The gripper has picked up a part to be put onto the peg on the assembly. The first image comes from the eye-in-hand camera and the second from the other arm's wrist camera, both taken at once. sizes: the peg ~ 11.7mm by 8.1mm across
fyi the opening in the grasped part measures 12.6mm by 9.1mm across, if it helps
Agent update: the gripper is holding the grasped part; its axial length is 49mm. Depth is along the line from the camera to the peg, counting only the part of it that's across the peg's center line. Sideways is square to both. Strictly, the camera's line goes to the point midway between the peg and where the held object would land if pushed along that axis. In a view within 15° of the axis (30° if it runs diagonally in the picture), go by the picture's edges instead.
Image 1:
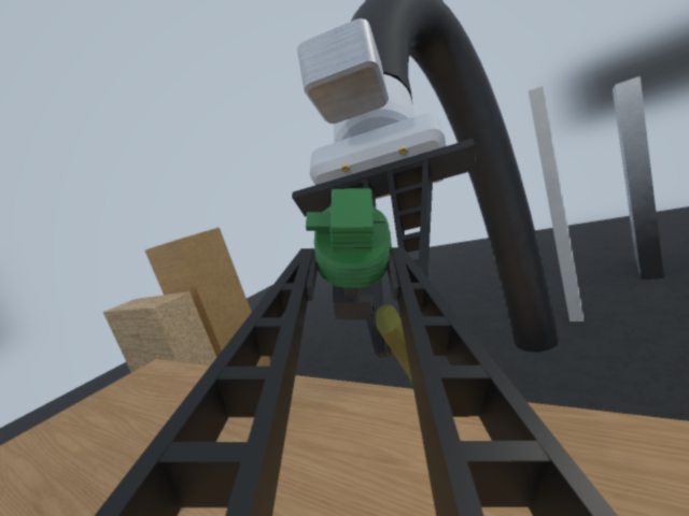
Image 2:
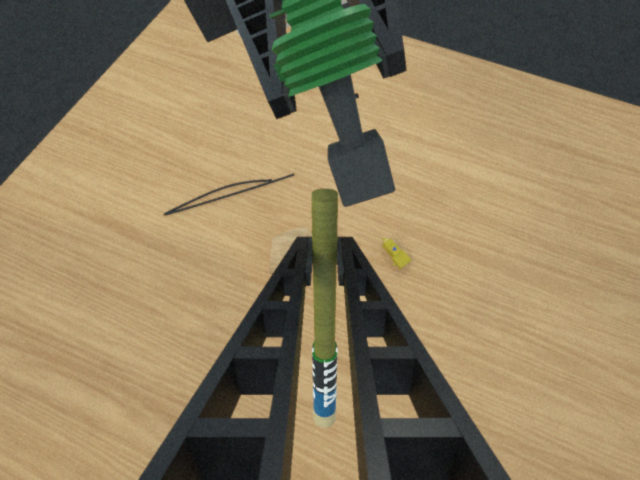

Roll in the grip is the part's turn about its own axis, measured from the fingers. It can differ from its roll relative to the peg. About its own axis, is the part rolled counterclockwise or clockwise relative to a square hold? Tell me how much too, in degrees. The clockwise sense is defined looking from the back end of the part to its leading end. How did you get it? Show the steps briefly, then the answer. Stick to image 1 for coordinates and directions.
Across its leading end, its midline runs from (334, 299) to (370, 299)
Square in the fingers, that would run from (334, 299) to (370, 299)
So it's rolled about 0°
So: 0°
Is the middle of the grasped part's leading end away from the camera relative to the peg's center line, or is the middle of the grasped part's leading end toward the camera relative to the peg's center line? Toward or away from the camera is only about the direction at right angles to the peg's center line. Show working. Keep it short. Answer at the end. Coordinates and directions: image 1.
Image 1: leading end at (352, 299), peg at (386, 318)
Image 2: leading end at (366, 188), peg at (324, 194)
Let g be the gap along the axis, d the offset away from image 1's camera, and s the offset to the right in image 1
s ≈ -7.1 mm
In image 1 it looks 12.5 mm out along the axis: 0.5 g + 0.86 d + 0.05 s = 12.5
In image 2 it looks 1.7 mm out along the axis: 0.94 g - 0.32 d - 0.15 s = 1.7
Solving: g = 4.8 mm, d = 12.2 mm
So: away
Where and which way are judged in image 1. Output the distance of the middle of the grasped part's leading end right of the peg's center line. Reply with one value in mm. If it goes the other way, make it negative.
-7.1
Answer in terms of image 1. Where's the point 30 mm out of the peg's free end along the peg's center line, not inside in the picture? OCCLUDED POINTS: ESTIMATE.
(361, 275)
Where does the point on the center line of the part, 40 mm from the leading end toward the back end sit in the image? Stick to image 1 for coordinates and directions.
(352, 230)
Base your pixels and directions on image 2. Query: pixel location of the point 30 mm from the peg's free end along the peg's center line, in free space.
(324, 86)
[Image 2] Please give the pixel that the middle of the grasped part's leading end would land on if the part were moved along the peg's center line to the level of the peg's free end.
(365, 204)
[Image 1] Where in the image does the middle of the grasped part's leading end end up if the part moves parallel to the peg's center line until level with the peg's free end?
(356, 305)
